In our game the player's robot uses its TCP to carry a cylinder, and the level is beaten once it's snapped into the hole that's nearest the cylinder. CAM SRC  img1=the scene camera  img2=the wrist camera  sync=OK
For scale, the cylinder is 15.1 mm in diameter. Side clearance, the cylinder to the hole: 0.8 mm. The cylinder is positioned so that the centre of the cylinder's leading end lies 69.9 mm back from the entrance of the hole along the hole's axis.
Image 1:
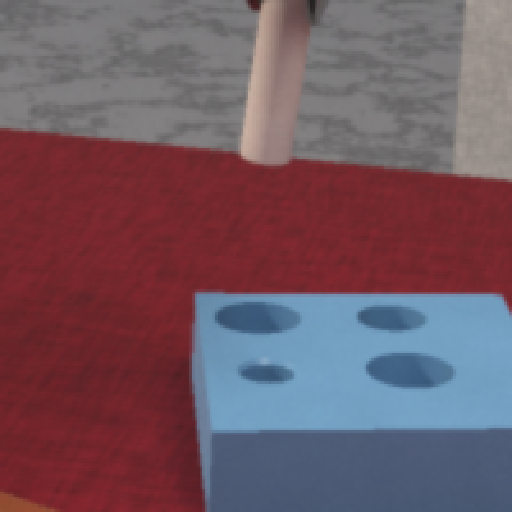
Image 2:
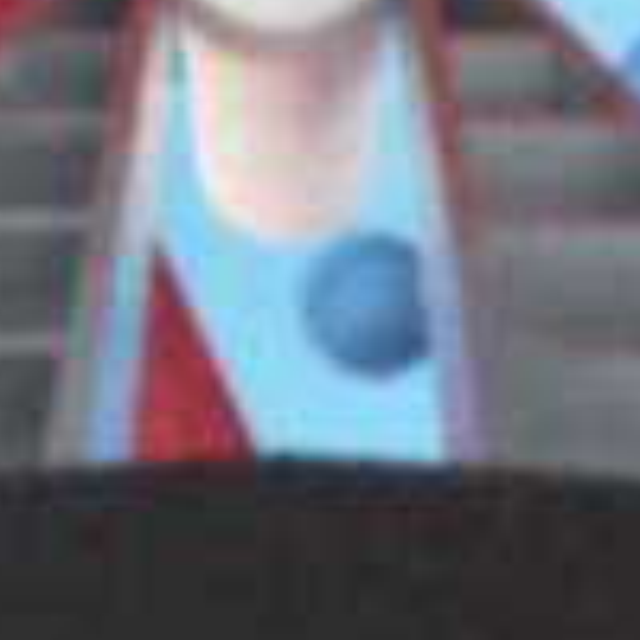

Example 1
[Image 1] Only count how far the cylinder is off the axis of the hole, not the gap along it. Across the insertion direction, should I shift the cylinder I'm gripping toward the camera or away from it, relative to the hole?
I should shift it away from the camera.

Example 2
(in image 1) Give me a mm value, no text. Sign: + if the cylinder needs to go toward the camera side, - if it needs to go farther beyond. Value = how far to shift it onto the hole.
-1.1

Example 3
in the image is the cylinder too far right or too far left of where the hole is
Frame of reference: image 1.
too far left

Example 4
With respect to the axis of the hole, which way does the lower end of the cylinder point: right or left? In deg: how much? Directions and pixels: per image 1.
Left, 5°

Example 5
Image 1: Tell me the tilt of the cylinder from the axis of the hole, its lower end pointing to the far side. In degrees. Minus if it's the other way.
2

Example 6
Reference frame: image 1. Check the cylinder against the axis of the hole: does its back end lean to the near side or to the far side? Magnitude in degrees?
Near side, 2°

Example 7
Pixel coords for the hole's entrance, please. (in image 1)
[268, 370]

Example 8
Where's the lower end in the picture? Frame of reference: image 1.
[265, 156]

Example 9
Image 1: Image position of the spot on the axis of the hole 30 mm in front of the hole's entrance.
[273, 280]

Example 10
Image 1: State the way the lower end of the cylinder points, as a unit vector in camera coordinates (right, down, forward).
[-0.19, 0.94, 0.29]

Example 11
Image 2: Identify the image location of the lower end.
[286, 159]

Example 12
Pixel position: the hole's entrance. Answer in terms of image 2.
[377, 298]

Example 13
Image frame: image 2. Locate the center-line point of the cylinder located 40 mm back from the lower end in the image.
[284, 10]

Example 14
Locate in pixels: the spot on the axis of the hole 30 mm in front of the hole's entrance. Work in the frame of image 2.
[359, 237]

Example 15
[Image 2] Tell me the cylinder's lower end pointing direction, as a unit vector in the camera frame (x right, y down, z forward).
[0.01, 0.35, 0.94]

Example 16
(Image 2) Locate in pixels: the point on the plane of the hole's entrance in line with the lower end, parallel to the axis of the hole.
[347, 321]

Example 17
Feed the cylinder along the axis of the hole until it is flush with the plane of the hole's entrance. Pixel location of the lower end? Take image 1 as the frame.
[254, 371]
